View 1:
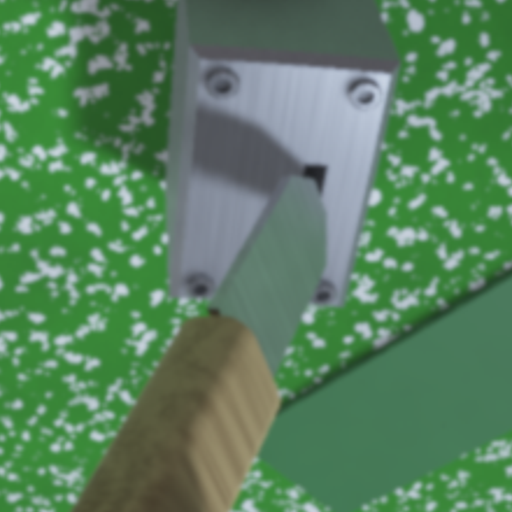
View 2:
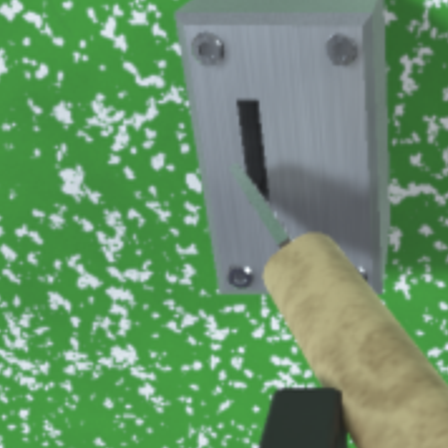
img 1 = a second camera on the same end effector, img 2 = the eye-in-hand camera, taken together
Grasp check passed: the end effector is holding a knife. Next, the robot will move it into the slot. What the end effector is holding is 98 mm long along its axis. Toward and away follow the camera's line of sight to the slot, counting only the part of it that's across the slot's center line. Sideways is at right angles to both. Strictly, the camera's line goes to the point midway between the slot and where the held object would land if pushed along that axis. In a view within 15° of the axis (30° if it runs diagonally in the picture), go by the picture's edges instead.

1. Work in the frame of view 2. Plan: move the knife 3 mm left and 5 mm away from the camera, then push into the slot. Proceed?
No. That move goes the wrong way. Swing the knife's tail end 19° left and 13° away from the camera, pivoting on its tip. Turn it 28° clockwise, as seen from its tail end. Shift the knife 3 mm left and 5 mm towards the camera. Then guide it straight in.
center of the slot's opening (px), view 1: [308, 210]
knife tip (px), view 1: [317, 196]
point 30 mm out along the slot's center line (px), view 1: [330, 328]
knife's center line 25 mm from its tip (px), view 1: [273, 283]
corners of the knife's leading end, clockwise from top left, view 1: [308, 180], [314, 179], [326, 212], [321, 213]
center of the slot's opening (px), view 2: [254, 154]
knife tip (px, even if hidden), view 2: [252, 189]
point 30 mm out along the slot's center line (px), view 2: [219, 217]
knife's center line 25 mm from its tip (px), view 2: [285, 240]
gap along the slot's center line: 3 mm
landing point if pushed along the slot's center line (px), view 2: [255, 182]
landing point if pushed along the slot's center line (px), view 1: [315, 184]
